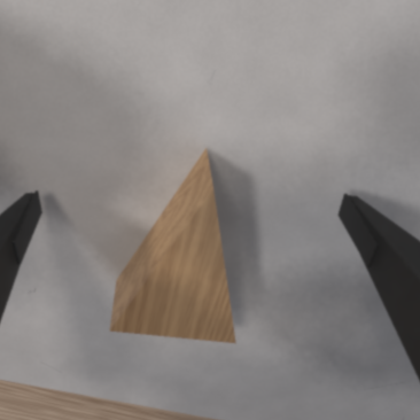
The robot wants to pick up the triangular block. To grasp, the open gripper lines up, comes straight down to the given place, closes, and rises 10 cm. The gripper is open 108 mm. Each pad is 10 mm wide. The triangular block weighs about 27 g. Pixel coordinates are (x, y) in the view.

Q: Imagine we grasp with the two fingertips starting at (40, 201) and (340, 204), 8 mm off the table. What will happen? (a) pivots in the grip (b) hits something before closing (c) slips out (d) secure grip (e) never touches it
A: d
